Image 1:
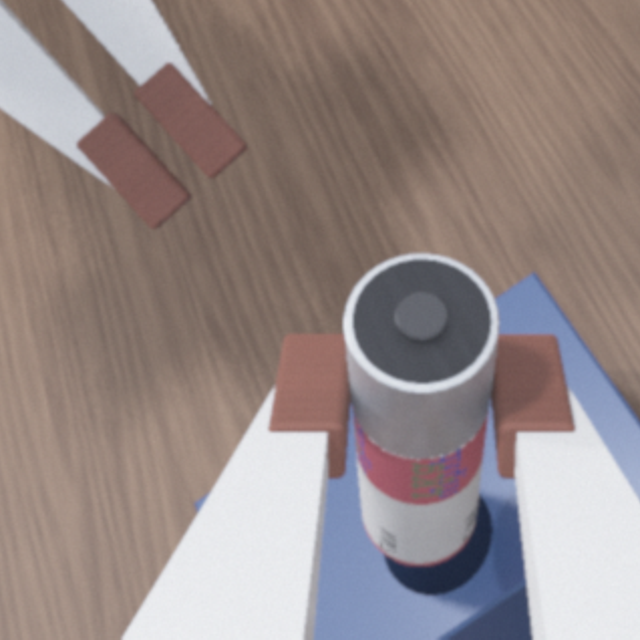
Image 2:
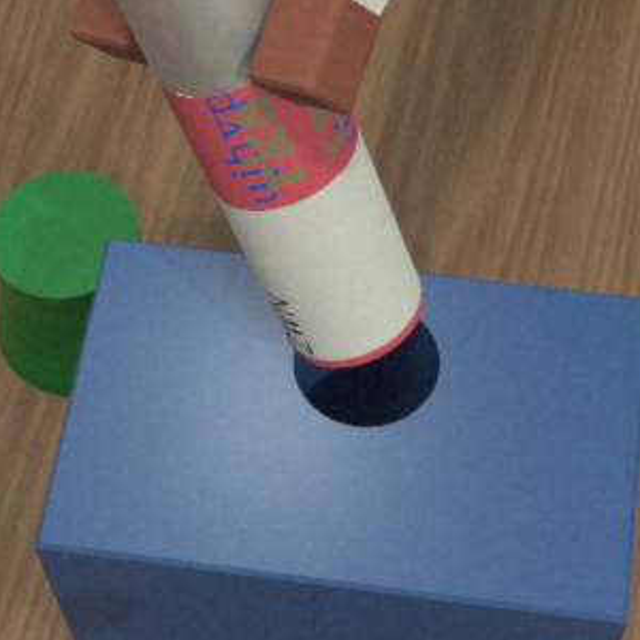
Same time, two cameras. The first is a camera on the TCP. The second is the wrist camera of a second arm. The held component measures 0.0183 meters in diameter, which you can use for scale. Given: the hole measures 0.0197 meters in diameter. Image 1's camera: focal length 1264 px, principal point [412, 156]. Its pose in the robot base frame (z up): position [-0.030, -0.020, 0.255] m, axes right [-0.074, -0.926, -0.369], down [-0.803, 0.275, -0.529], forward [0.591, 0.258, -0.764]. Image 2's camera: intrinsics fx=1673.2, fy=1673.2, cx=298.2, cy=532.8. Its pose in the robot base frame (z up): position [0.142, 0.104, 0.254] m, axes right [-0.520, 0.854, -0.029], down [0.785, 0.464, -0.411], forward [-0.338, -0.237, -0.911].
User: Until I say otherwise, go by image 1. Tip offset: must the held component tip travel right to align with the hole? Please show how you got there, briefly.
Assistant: Tip at [419, 509], hole at [436, 535]
Gap along the axis ≈ 11.5 mm
Pushed straight in, it lands at [444, 531]
Its miss has a component of 7.9 px right
Scale that way ≈ 5.65 px/mm
Offset = 7.9 / 5.65 = 1.4 mm
Answer: no

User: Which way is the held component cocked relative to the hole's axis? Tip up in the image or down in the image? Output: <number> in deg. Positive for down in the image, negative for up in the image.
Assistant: 0

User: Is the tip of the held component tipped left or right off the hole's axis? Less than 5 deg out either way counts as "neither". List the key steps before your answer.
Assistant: Tip at [419, 509]
50 mm back along its center line: [421, 374]
If it were straight, that would be at [278, 387]
The difference has a component of 133.2 px right
At about 7.21 px/mm, that's 133.2 / 7.21 = 18.5 mm
Its back end leans asin(18.5 / 50) = 22° that way, so its tip points left
Answer: left
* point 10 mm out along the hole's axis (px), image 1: [414, 516]
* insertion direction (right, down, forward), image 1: [0.37, 0.53, 0.76]
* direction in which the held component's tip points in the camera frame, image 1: [0.00, 0.57, 0.82]
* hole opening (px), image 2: [366, 362]
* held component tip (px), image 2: [355, 314]
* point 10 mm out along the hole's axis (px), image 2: [367, 323]
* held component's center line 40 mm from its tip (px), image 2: [245, 70]
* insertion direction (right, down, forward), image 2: [0.03, 0.41, 0.91]
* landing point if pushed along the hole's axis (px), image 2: [355, 360]

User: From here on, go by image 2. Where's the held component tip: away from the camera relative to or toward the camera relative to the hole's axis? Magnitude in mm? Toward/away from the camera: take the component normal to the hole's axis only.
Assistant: away, 0.4 mm
